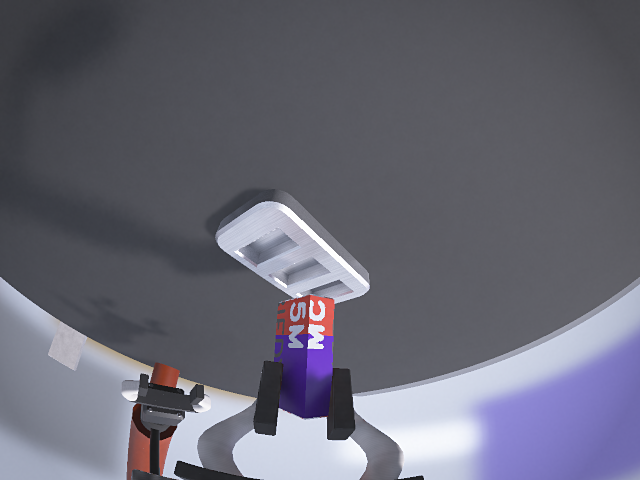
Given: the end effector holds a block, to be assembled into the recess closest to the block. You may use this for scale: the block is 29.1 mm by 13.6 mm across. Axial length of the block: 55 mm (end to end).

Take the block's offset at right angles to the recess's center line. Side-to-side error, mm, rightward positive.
5 mm
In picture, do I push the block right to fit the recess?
No
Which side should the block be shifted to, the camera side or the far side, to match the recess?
The far side, 4 mm.
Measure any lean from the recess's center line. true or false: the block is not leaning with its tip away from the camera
true
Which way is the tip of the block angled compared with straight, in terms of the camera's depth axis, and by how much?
Toward the camera, 16°
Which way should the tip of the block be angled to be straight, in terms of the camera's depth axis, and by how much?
Away from the camera, 16°
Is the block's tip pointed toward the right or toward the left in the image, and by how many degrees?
Toward the left, 3°
